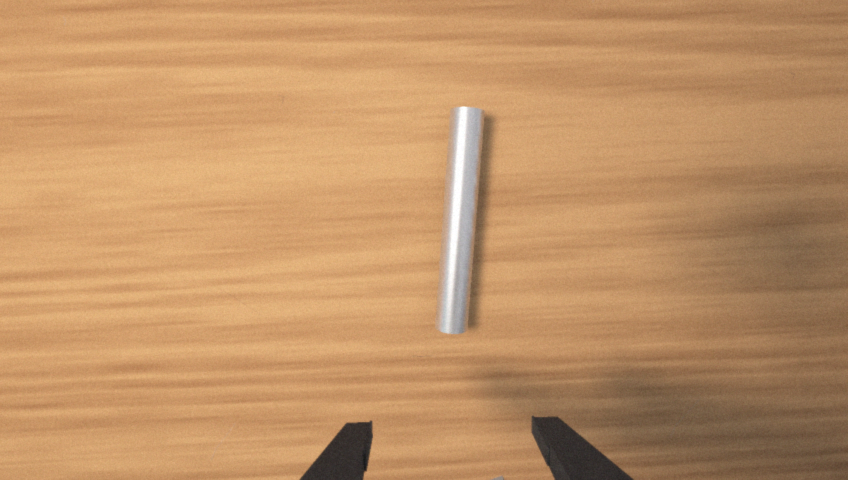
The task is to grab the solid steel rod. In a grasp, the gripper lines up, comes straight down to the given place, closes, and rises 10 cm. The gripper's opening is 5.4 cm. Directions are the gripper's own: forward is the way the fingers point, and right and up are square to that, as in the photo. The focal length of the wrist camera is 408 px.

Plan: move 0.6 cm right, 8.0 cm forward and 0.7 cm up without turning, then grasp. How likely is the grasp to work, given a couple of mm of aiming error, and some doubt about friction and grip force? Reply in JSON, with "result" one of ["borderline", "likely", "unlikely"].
{"result": "borderline"}
